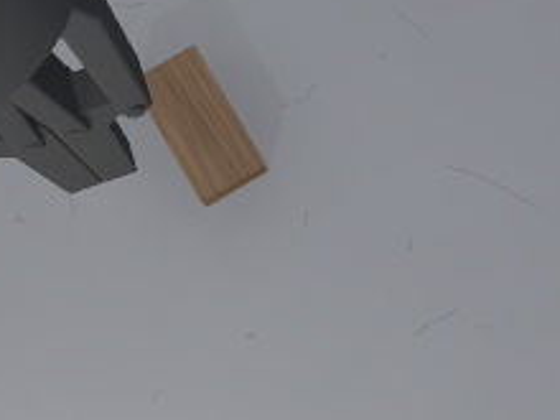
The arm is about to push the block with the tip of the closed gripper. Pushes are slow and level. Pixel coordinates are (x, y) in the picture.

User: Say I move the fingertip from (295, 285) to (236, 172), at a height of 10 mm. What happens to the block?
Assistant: It slides along with almost no turn.
